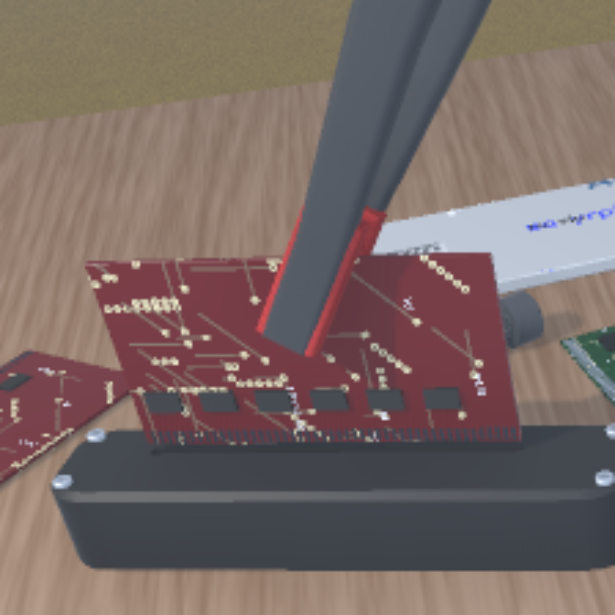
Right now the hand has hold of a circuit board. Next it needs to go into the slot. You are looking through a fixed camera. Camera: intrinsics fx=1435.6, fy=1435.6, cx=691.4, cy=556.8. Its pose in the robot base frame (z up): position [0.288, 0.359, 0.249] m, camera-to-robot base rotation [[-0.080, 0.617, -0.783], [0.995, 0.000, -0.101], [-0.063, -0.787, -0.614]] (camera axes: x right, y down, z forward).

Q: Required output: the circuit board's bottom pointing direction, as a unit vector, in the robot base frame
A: [-0.01, 0.00, -1.00]

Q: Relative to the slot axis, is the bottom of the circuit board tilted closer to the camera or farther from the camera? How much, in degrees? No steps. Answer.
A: 0°

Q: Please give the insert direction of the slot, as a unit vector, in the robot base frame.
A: [0.00, 0.00, -1.00]

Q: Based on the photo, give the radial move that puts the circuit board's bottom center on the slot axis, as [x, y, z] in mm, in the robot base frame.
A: [0.0, 0.1, 0.0]

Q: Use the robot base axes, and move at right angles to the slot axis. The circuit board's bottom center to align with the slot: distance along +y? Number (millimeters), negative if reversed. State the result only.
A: 0.1
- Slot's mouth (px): (336, 449)
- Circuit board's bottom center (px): (333, 440)
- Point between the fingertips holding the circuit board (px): (298, 334)
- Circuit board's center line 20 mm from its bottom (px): (315, 371)
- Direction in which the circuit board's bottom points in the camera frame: [0.06, 0.78, 0.62]
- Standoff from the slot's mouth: 2.7 mm
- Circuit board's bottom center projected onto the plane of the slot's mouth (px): (335, 449)
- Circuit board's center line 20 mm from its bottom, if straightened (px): (315, 371)
